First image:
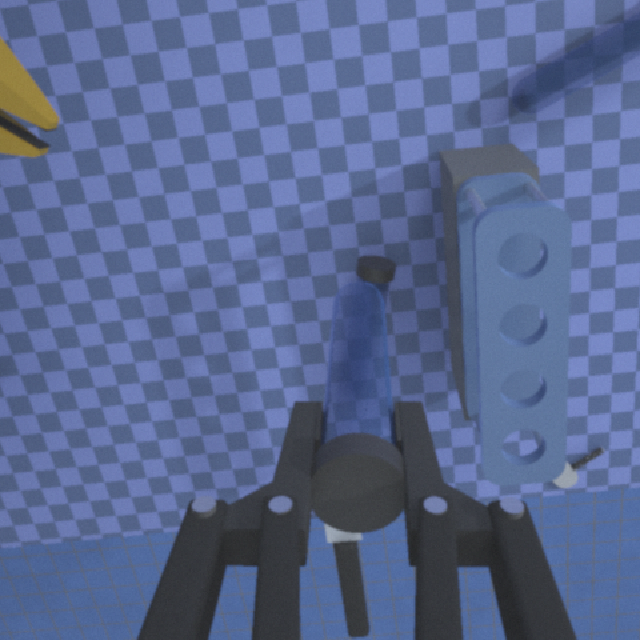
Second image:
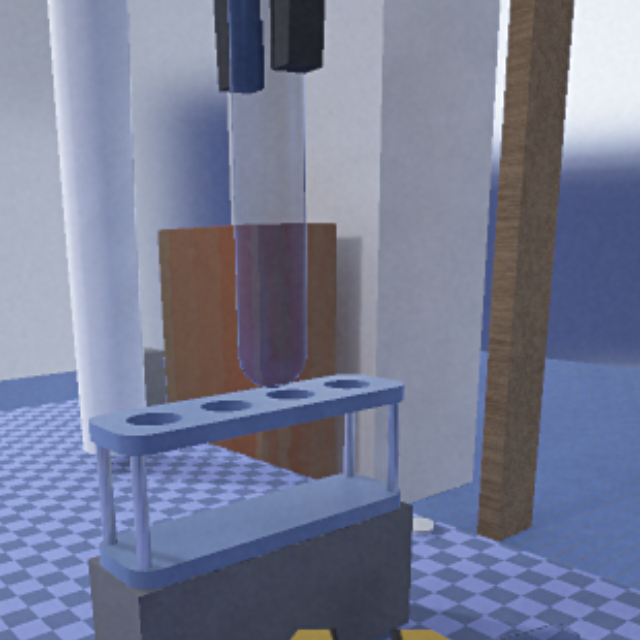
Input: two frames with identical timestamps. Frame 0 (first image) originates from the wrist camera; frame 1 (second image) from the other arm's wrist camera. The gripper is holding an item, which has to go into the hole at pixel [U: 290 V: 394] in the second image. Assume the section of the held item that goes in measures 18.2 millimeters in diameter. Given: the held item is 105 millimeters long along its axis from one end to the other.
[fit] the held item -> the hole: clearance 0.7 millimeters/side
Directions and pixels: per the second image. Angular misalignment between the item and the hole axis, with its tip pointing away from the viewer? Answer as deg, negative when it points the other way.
0
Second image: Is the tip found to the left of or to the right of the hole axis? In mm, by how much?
5.6 mm left
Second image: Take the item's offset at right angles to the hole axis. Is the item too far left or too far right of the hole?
left
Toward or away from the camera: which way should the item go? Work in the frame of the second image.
Away from the camera
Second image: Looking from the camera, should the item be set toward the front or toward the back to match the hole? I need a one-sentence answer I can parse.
It should be set toward the back.
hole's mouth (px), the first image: [523, 389]
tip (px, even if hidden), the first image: [358, 296]
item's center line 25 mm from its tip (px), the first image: [358, 327]
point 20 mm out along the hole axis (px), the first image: [535, 416]
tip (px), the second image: [272, 387]
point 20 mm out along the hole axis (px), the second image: [290, 343]
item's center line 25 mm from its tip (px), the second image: [271, 292]
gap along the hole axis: 20.0 mm
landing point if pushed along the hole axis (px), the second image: [274, 457]
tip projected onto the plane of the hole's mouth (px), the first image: [358, 275]
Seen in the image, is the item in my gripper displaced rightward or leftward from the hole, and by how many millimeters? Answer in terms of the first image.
Leftward, 53.6 mm
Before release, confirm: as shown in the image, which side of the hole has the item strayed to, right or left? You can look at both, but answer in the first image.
Left
